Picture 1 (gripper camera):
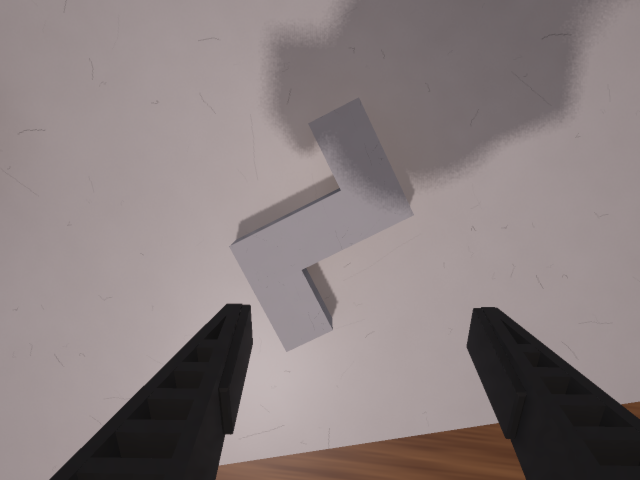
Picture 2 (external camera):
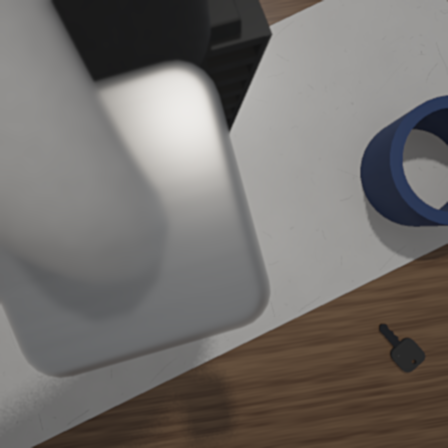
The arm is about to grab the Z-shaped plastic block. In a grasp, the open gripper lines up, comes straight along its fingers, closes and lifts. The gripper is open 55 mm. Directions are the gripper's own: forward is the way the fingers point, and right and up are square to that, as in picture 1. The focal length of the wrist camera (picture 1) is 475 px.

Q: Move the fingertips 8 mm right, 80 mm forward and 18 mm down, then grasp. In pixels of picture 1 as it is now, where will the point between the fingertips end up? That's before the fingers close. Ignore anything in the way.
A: [363, 249]

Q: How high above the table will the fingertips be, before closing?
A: 6 mm

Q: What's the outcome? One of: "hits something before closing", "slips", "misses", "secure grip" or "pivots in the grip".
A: hits something before closing

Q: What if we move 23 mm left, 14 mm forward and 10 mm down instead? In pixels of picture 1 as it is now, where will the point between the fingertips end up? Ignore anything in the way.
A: [276, 325]

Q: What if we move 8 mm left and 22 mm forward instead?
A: [327, 280]
